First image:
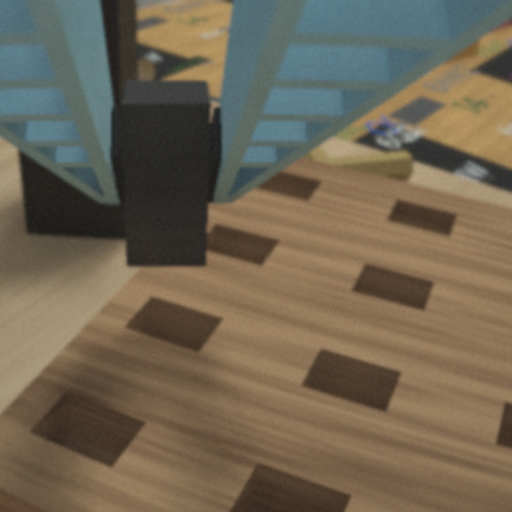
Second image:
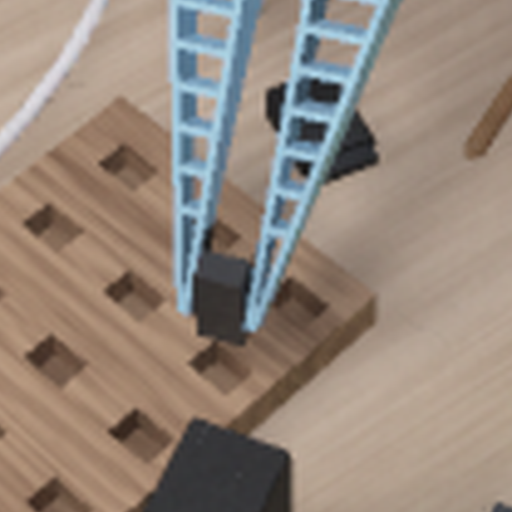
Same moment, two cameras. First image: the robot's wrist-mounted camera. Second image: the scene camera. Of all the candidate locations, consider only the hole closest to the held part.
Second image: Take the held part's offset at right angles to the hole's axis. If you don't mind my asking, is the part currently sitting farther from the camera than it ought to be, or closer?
farther

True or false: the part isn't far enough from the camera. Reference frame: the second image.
False

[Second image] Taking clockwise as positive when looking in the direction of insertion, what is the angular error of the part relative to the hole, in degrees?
-27.5°

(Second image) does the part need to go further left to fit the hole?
yes

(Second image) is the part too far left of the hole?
no

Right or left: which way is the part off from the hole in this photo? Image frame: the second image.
It's off to the right.
